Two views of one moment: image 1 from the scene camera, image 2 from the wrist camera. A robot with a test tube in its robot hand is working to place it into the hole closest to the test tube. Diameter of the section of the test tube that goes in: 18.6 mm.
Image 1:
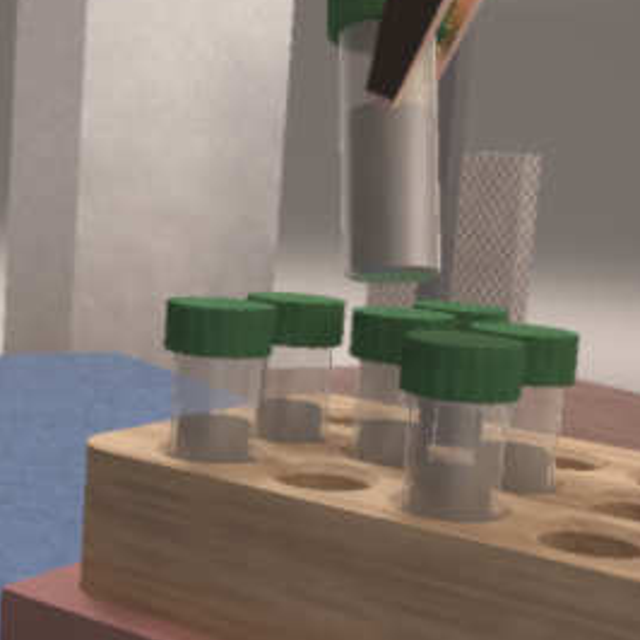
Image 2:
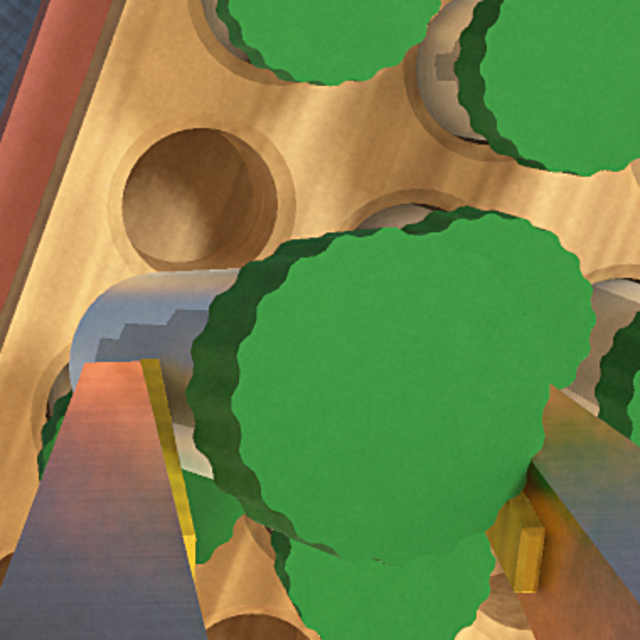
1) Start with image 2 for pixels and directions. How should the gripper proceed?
Swing the test tube's back end 11.0° to the left and 7.8° toward the bottom of the picture, pivoting on its tip. Move the test tube 9.6 mm to the right and 12.4 mm toward the top of the picture. Then slide it straight in.

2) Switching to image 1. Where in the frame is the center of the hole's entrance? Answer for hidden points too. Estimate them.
(323, 475)

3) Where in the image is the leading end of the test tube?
(391, 277)

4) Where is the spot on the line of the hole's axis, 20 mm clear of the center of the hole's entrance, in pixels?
(331, 379)

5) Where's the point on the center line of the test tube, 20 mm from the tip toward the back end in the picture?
(389, 174)

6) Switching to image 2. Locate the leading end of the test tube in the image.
(155, 363)

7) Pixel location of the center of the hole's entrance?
(201, 207)

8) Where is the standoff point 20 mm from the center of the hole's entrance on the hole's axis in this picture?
(222, 222)

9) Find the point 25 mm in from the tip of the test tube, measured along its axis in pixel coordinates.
(236, 374)

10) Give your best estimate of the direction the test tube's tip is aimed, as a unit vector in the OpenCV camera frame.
[-0.18, -0.01, 0.98]

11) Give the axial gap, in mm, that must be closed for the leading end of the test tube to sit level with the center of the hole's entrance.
42.3 mm

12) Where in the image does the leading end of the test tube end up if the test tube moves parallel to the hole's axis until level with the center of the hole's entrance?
(124, 304)

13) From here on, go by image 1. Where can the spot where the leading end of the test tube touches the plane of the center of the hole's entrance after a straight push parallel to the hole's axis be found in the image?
(373, 494)

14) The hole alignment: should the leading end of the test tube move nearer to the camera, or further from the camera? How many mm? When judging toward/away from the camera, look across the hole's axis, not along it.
Further, 11.8 mm
